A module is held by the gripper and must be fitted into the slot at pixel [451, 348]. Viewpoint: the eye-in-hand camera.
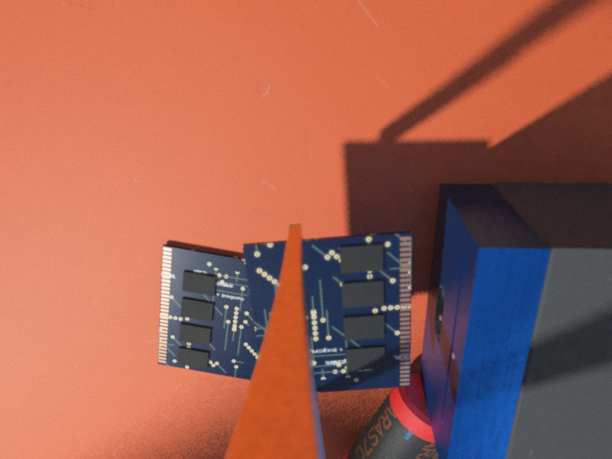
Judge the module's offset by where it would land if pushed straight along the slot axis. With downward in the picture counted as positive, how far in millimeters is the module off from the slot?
-11.4 mm

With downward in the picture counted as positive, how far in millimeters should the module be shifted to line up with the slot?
+11.4 mm

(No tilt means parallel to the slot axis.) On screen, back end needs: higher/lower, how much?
Higher, 6°

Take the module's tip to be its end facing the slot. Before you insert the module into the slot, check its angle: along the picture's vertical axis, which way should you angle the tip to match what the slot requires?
Down

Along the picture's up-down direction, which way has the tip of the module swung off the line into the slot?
Upward

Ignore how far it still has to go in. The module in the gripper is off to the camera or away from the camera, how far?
Away from the camera, 8.1 mm.

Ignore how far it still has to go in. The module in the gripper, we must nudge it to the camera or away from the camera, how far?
To the camera, 8.1 mm.
